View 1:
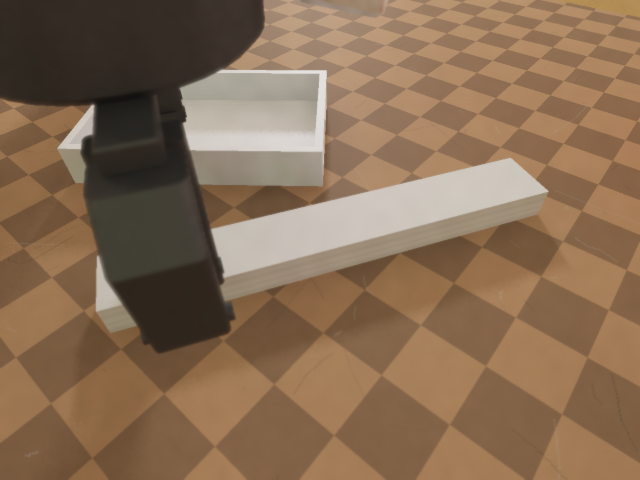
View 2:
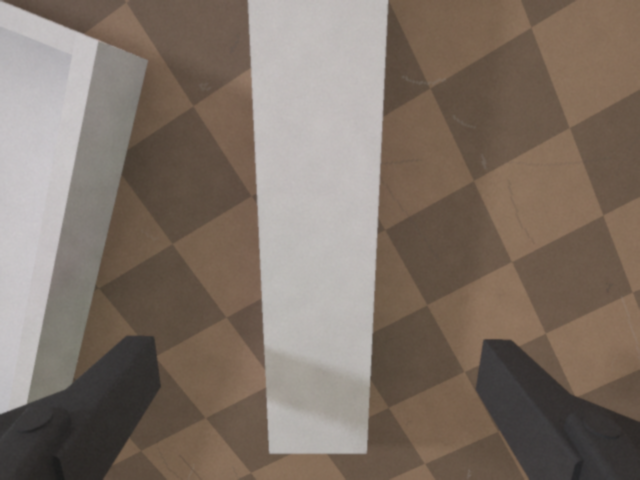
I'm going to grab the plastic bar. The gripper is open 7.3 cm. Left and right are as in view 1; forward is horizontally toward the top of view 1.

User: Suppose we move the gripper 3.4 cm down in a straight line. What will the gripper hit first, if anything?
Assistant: The table
